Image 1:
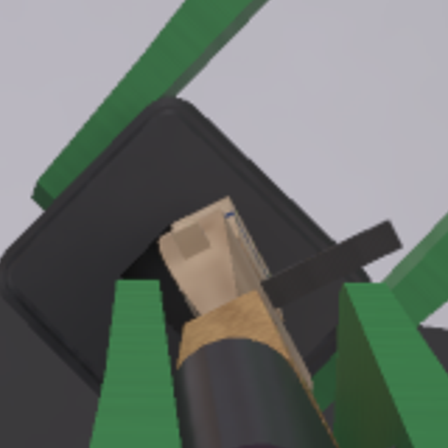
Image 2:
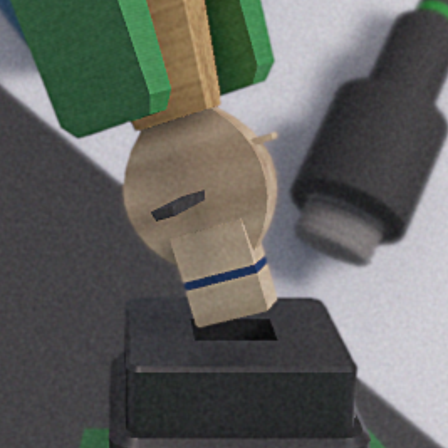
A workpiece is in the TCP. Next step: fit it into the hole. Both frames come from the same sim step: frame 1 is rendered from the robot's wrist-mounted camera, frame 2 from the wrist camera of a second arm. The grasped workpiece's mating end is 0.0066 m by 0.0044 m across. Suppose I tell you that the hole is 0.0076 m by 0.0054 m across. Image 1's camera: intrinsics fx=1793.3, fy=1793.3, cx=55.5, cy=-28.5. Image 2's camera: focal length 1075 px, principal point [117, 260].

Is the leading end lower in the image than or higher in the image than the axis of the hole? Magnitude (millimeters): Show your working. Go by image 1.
Leading end at [221, 248], hole at [183, 286]
Gap along the axis ≈ 3.0 mm
Pushed straight in, it lands at [220, 248]
Its miss has a component of 38.1 px up in the image
Scale that way ≈ 14.01 px/mm
Offset = 38.1 / 14.01 = 2.7 mm
=> Higher, 2.7 mm
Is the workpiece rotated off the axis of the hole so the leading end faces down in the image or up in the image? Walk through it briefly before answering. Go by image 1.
Leading end at [221, 248]
20 mm back along its center line: [248, 367]
If it were straight, that would be at [226, 245]
The difference has a component of 123.0 px down in the image
At about 17.0 px/mm, that's 123.0 / 17.0 = 7.2 mm
Its back end leans asin(7.2 / 20) = 21° that way, so its leading end points up in the image
=> Up
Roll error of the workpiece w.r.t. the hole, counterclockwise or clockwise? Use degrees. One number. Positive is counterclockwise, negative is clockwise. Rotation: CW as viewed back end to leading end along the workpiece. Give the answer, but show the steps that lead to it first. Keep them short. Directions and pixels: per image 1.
Across its leading end, its midline runs from [193, 262] to [249, 234]
Matched to the hole, that would run from [199, 269] to [243, 226]
So it's rolled about 18° clockwise
=> -18
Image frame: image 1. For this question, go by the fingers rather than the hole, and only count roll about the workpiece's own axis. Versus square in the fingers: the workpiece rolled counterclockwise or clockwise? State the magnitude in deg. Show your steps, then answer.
Across its leading end, its midline runs from [193, 262] to [249, 234]
Square in the fingers, that would run from [190, 247] to [252, 248]
So it's rolled about 28° counterclockwise
=> Counterclockwise, 28 deg
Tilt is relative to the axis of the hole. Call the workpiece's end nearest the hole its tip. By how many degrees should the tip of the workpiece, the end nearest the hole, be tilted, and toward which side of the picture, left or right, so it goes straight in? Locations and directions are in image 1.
3° to the right
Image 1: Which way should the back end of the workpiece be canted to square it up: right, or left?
It should be canted left.
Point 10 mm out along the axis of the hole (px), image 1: [181, 288]
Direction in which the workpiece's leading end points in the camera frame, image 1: [0.01, -0.21, 0.98]
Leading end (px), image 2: [238, 313]
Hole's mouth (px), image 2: [233, 329]
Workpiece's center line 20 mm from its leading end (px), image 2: [172, 96]
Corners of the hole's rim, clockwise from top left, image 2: [190, 318], [269, 318], [277, 340], [194, 340]
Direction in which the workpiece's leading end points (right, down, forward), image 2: [0.30, 0.95, 0.09]
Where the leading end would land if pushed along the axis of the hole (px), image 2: [236, 345]
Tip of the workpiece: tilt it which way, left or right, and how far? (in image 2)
19° to the left
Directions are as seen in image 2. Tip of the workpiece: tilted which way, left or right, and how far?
19° to the right
